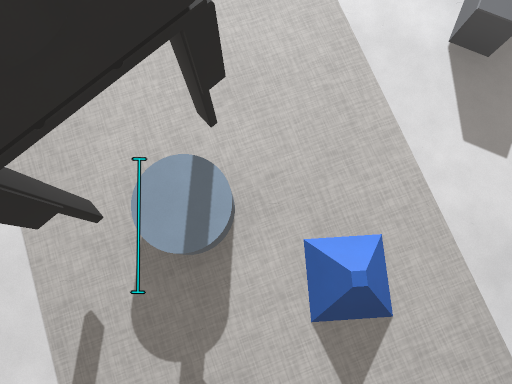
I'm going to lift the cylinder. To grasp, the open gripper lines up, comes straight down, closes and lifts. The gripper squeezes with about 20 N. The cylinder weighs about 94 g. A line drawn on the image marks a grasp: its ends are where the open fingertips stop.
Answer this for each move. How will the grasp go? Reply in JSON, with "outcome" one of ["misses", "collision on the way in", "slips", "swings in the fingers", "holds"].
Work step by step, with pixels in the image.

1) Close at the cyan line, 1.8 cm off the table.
Open fingertips: [139, 158] and [137, 292]
Way in: clear.
The fingers overlap it by 1.3 cm from their tips.
They meet a corner or a slope.
That's too steep for friction to hold.
Answer: {"outcome": "slips"}
